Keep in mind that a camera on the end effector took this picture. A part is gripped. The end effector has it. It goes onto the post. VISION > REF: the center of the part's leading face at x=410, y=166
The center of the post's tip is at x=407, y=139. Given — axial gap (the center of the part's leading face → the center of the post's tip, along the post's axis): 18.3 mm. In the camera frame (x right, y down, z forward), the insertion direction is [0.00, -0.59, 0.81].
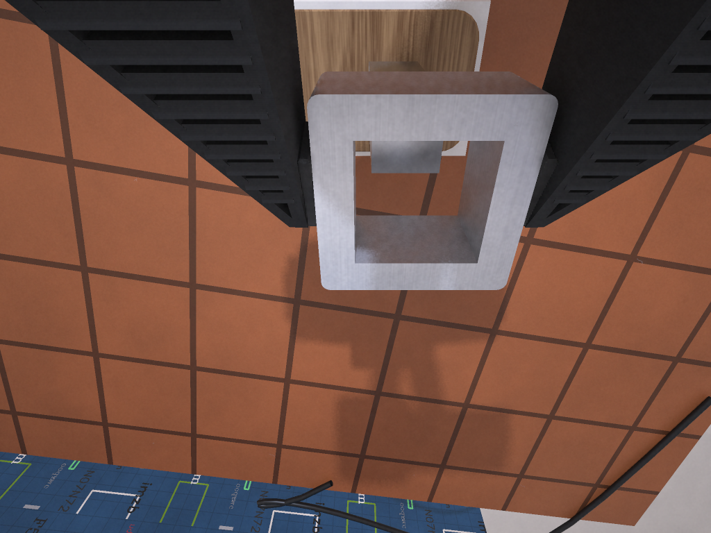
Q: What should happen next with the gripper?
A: It's lined up and straight, so guide it straight on.
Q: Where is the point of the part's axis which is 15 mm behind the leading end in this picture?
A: x=418, y=195
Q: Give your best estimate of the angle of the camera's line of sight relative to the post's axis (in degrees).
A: 19
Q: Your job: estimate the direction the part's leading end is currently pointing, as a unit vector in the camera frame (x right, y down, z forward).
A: [0.00, -0.59, 0.81]
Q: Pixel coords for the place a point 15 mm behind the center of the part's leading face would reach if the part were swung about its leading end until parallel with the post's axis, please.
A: x=418, y=195
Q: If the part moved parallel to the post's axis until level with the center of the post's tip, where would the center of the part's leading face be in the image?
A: x=403, y=141
